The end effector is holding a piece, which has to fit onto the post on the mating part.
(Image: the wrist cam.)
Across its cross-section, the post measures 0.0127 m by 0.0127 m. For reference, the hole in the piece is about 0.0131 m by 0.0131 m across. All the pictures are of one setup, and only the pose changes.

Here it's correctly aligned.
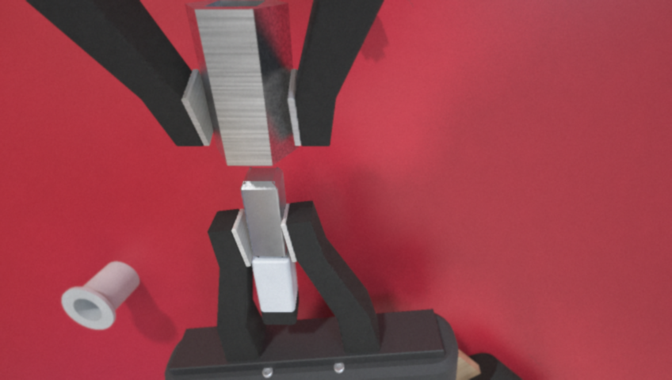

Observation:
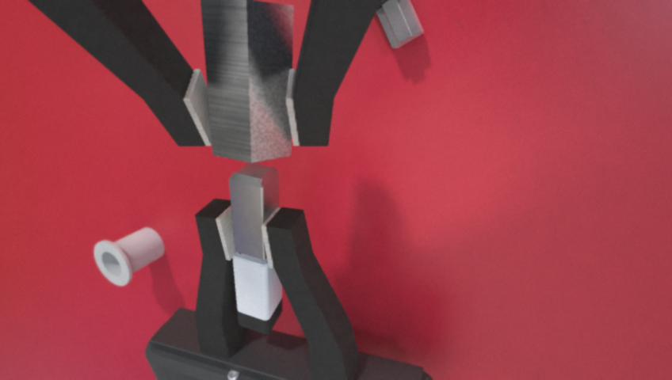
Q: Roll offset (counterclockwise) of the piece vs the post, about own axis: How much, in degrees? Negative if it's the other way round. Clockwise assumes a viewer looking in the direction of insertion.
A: -3
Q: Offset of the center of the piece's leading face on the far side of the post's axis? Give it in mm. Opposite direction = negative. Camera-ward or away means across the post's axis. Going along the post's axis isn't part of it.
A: 0
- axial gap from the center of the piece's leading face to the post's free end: 8 mm

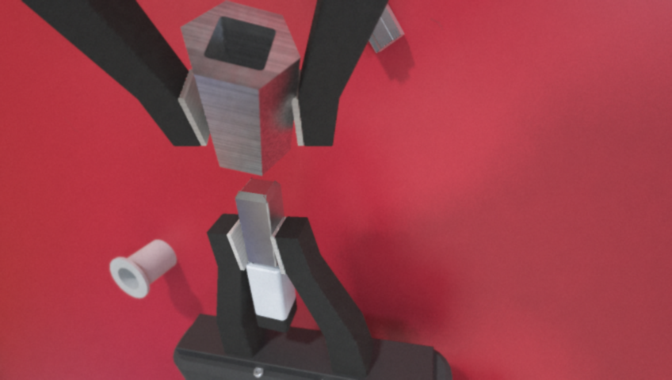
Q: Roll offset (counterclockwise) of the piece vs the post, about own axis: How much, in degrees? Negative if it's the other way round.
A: +8
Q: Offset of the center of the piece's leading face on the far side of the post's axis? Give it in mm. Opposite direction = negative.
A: +2
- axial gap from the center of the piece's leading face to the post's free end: 17 mm

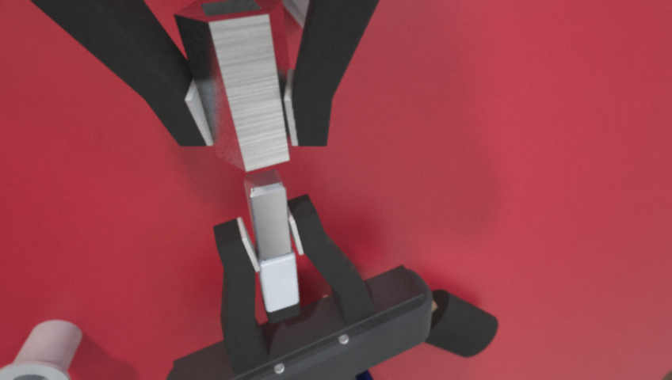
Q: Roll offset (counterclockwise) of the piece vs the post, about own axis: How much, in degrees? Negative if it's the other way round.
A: +1
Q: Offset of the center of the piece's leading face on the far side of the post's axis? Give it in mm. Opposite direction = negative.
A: 0
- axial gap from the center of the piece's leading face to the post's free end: 13 mm

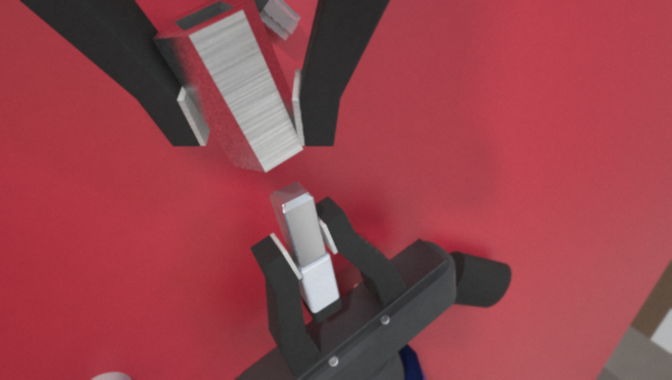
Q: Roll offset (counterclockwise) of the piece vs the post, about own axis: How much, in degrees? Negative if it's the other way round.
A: -1
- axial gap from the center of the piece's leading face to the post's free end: 21 mm
